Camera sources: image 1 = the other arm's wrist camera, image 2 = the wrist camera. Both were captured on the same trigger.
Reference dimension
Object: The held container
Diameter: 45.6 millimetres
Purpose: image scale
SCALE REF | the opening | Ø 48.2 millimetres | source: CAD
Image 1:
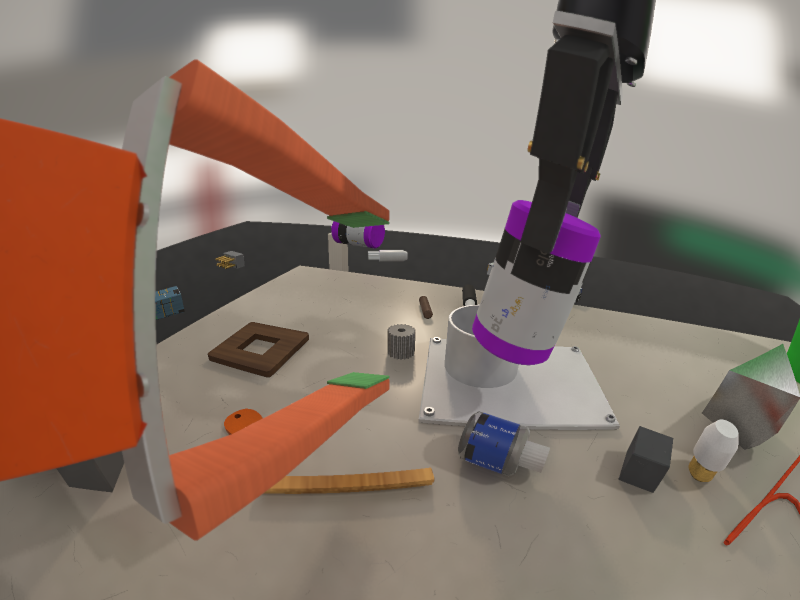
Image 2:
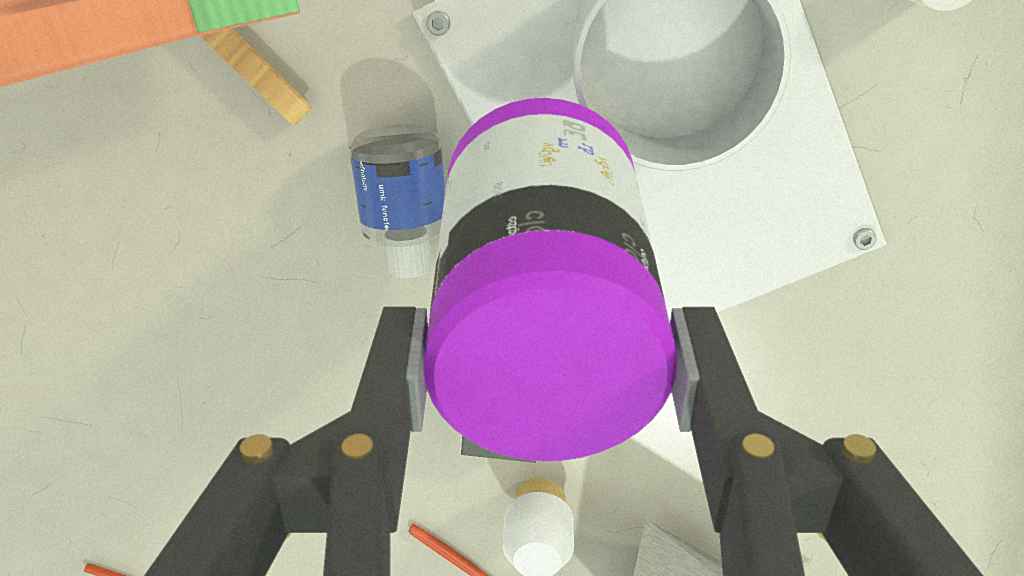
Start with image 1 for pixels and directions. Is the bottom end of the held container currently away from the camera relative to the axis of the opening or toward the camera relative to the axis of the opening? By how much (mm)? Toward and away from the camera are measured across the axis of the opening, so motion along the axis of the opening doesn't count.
toward, 39.3 mm
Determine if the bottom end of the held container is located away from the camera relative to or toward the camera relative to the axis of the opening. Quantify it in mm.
toward, 39.3 mm
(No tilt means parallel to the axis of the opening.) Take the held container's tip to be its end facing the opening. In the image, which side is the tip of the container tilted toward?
Left
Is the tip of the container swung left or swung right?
It's swung left.
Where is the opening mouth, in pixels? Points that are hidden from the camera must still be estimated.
[487, 320]
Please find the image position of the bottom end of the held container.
[510, 341]
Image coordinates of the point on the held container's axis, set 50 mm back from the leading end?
[543, 257]
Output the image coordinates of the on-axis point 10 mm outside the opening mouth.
[489, 306]
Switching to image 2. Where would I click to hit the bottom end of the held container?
[540, 181]
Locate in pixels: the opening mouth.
[681, 67]
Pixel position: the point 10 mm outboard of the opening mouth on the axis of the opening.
[686, 76]
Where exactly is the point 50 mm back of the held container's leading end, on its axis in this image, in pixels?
[546, 305]
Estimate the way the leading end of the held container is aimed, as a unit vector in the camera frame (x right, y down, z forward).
[0.00, -0.60, 0.80]
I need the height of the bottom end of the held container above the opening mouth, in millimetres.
7.7 mm
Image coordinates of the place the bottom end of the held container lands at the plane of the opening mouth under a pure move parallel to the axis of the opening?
[541, 171]
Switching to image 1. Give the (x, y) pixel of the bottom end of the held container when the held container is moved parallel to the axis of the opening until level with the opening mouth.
[508, 354]
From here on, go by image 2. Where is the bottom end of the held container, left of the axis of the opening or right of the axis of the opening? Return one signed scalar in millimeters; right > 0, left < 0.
-33.0
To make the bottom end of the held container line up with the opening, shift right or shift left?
right
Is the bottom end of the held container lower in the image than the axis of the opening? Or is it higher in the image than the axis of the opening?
lower
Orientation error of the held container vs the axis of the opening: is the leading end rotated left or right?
left
